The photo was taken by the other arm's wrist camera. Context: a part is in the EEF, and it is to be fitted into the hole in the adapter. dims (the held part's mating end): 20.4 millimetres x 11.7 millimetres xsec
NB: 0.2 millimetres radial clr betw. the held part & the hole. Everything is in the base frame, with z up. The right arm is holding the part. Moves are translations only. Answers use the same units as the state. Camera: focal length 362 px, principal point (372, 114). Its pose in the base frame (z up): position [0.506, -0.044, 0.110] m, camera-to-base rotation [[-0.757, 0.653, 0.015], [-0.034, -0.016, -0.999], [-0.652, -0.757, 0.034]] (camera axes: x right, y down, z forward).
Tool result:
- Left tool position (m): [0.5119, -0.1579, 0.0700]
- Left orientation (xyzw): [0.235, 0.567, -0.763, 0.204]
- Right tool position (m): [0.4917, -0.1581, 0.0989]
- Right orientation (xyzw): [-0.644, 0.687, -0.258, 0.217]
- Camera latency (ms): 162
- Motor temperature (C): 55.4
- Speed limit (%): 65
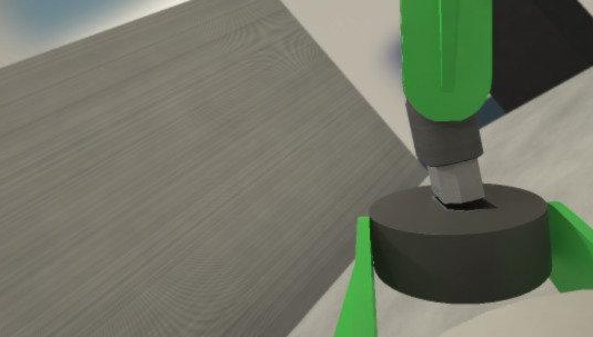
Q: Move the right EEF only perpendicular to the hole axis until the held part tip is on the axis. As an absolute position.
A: [0.4916, -0.1529, 0.0986]
